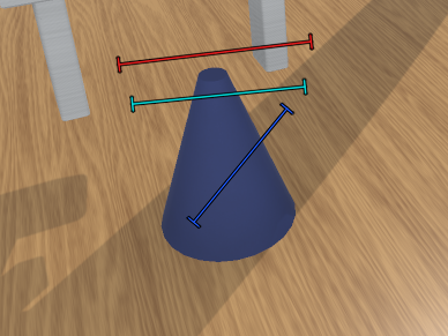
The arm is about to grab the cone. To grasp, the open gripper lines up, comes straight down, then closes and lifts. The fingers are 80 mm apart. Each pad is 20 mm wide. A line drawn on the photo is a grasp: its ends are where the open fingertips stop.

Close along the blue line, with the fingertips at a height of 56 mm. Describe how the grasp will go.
The fingers miss it, and close on air.
